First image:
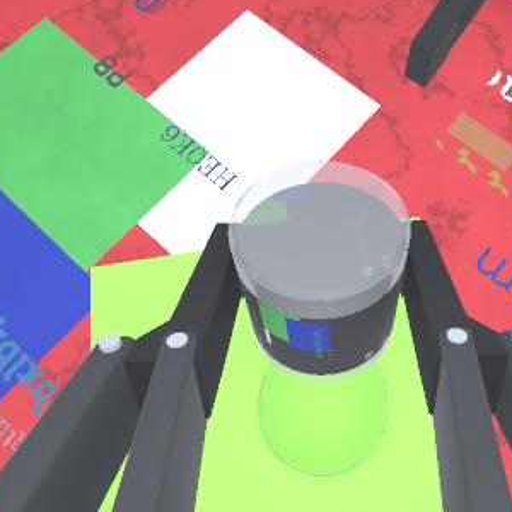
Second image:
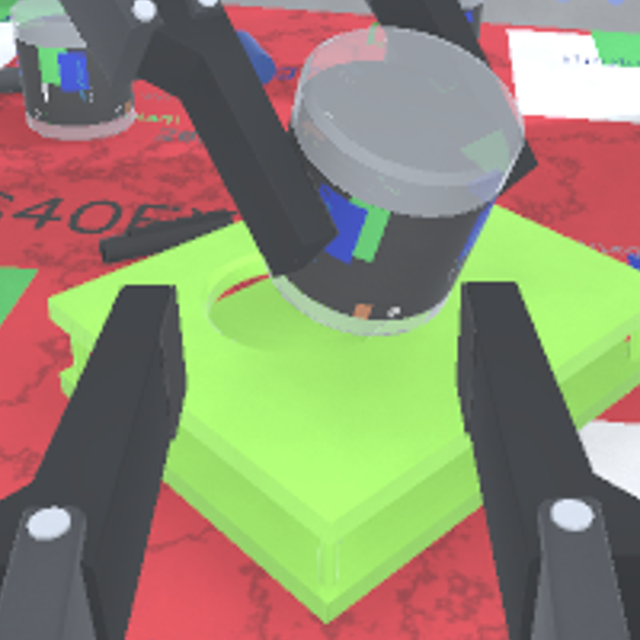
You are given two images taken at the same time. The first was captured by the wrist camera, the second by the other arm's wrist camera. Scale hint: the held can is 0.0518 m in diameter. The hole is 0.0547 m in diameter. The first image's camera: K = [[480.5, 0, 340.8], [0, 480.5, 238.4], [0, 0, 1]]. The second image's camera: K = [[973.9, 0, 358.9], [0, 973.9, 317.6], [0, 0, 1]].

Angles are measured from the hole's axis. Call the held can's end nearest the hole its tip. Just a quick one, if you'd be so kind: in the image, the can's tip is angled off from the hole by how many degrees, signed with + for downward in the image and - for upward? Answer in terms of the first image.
+21°

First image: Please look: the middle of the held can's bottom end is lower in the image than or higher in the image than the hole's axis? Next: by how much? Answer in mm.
higher, 31.1 mm

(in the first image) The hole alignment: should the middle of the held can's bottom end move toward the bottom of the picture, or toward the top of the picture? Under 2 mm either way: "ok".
down

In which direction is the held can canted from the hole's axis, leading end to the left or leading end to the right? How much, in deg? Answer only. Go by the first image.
left, 1 degree
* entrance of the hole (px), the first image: [322, 404]
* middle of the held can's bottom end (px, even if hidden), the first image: [324, 318]
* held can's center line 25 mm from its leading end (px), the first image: [322, 281]
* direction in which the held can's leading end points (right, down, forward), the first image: [-0.01, 0.62, 0.78]
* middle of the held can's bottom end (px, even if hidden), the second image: [356, 261]
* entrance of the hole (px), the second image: [297, 297]
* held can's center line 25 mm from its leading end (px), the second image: [380, 196]
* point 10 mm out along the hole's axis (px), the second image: [297, 269]
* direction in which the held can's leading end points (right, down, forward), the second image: [-0.24, 0.60, 0.76]
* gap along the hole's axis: 29.0 mm
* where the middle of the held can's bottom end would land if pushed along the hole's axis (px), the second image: [352, 349]
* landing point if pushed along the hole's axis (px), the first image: [326, 328]

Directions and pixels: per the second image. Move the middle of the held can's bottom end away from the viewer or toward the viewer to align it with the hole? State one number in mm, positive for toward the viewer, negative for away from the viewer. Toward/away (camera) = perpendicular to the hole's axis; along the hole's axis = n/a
-26.4

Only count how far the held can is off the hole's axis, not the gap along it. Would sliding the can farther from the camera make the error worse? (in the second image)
No

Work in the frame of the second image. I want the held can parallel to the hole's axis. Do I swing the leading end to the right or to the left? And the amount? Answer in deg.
right, 11 degrees

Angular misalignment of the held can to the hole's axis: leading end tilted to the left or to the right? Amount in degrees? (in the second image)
left, 11 degrees
